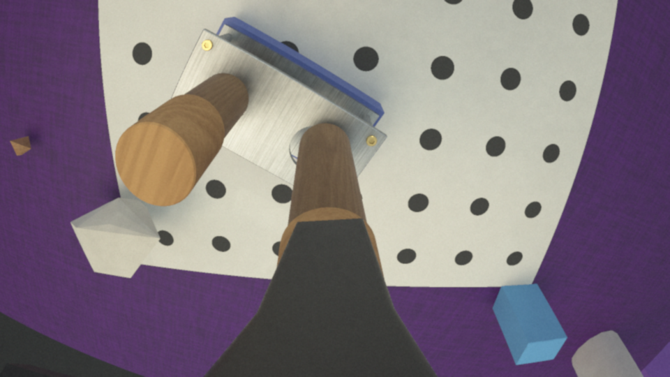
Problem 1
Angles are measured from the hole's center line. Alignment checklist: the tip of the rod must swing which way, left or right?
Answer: right

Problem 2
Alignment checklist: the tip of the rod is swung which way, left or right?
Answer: left

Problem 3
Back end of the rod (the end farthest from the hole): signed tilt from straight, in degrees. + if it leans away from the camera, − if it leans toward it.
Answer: -1.6°

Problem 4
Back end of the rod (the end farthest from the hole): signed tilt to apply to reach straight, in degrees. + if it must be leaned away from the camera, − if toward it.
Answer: 1.6°

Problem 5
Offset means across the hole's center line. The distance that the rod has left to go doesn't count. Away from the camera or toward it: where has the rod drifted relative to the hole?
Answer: Toward it

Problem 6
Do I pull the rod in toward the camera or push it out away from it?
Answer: Push it out away from the camera, 3.0 mm.

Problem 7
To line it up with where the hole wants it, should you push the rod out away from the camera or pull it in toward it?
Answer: Push out

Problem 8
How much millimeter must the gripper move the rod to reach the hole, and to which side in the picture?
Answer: 4.8 mm to the left
